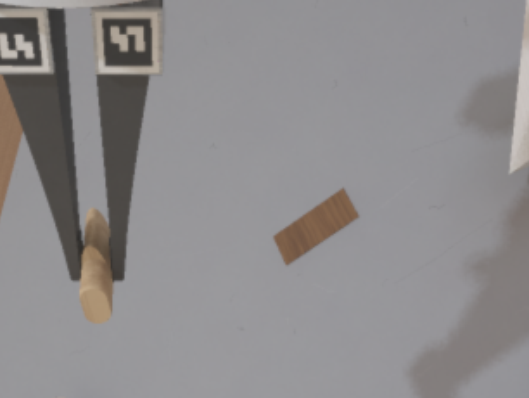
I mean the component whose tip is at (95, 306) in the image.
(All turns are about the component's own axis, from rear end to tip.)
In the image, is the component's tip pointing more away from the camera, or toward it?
Toward
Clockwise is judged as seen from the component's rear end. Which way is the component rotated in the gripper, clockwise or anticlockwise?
Clockwise
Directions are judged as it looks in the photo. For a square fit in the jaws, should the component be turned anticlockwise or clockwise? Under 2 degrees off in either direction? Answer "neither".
Clockwise
